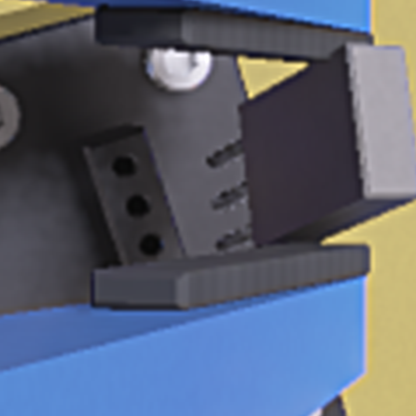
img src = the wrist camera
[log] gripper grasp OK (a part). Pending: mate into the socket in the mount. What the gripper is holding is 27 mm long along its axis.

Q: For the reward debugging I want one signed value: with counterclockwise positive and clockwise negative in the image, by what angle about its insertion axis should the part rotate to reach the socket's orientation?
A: 19°
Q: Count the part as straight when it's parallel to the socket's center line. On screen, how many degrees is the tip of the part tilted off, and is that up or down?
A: 17°, down
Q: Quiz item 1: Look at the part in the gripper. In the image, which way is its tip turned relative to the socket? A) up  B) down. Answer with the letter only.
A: B
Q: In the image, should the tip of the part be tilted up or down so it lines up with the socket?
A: up
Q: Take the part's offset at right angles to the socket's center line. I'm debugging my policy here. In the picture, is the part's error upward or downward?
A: Upward
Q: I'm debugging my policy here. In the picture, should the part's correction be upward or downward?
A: Downward
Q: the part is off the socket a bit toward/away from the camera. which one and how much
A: away, 3.2 mm
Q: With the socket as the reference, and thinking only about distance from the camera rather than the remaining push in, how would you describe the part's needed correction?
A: Closer to the camera
